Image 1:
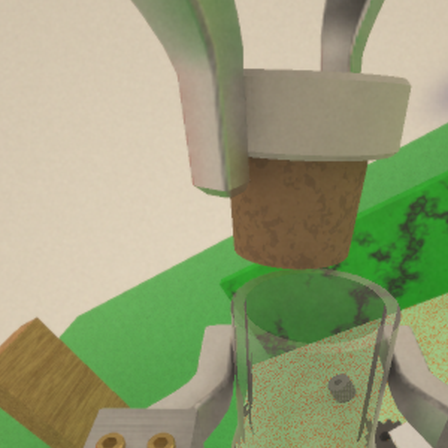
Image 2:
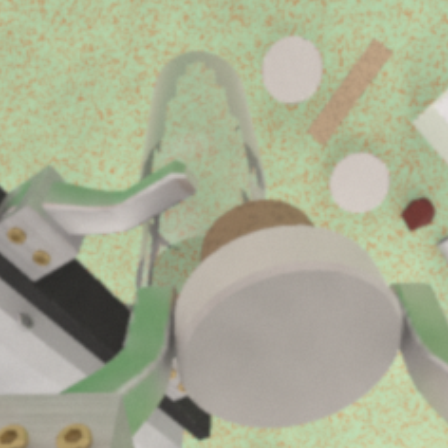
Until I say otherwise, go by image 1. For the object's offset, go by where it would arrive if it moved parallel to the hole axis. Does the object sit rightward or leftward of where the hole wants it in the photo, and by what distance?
Leftward, 5.9 mm
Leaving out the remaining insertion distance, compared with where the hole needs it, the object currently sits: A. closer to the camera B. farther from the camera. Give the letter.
B
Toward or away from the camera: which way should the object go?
Toward the camera
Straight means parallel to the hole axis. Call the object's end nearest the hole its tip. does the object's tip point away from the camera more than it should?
no
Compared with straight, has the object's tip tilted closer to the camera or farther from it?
Closer to the camera.
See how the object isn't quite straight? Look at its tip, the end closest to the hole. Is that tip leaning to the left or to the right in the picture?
Left
